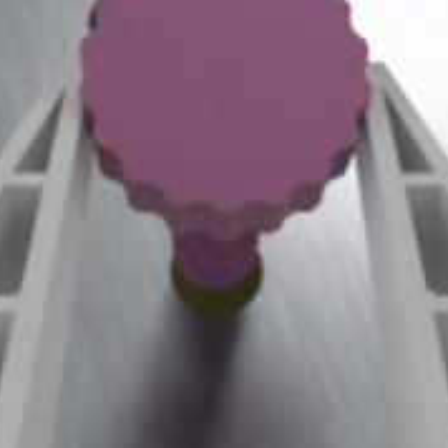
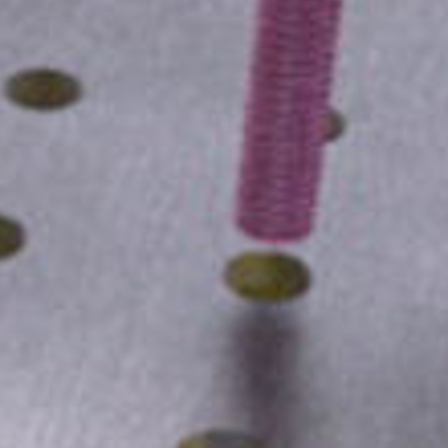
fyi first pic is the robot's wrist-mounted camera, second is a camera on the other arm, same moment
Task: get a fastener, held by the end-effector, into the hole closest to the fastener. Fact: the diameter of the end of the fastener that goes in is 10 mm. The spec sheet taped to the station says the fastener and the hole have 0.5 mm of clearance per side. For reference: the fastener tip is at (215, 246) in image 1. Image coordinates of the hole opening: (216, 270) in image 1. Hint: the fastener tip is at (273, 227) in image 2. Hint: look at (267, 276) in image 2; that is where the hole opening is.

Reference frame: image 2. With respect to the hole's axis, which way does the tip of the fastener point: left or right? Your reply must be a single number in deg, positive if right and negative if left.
-2

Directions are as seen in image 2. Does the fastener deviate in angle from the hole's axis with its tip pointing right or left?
Left

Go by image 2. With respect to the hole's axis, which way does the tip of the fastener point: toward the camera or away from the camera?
Toward
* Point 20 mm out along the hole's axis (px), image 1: (217, 203)
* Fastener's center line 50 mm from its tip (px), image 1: (224, 81)
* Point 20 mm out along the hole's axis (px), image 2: (279, 136)
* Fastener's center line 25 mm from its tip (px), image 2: (296, 35)
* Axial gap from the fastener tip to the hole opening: 7.4 mm
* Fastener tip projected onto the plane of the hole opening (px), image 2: (269, 277)
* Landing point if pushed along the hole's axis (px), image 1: (214, 269)
